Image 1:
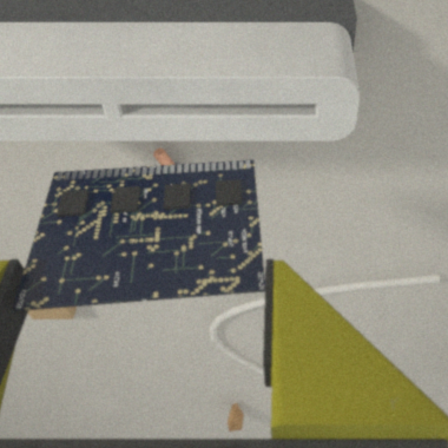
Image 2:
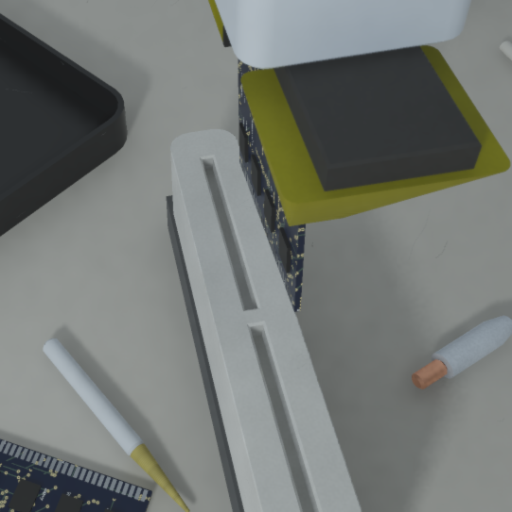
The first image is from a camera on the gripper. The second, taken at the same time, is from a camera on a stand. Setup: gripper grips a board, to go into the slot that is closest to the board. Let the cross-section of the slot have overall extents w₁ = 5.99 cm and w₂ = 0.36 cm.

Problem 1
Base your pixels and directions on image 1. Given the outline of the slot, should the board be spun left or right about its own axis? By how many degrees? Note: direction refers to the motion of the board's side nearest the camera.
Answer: 0°
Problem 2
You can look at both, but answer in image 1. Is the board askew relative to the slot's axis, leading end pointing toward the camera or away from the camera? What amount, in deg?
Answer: Away, 3°
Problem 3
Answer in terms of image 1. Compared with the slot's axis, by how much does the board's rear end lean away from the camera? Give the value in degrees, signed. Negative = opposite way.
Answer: -3
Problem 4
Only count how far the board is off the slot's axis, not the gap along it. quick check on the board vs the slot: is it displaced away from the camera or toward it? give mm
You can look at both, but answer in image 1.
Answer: away from the camera, 11.5 mm
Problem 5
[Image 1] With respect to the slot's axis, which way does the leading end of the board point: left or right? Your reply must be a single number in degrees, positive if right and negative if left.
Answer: -5
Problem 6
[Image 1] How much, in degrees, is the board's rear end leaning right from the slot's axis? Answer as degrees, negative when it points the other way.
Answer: 5
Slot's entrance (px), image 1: (218, 111)
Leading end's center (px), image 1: (155, 167)
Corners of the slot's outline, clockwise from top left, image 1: (119, 105), (316, 105), (315, 116), (122, 116)
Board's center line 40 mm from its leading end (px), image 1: (144, 273)
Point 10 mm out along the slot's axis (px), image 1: (215, 131)
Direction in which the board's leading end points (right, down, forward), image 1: [-0.10, -0.77, 0.63]
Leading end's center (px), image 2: (267, 230)
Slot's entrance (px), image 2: (227, 226)
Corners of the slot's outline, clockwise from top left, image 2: (201, 158), (212, 156), (258, 307), (245, 308)
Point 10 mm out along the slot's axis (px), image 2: (228, 205)
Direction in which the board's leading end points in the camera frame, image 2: [0.13, 0.74, 0.66]
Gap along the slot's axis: 18.3 mm
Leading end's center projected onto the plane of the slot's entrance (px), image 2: (263, 269)
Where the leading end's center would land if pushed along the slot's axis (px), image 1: (165, 129)
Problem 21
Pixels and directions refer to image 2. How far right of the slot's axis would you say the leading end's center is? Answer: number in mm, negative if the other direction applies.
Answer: 11.2
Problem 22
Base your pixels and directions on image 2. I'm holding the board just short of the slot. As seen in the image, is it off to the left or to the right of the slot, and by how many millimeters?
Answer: To the right, 11.2 mm
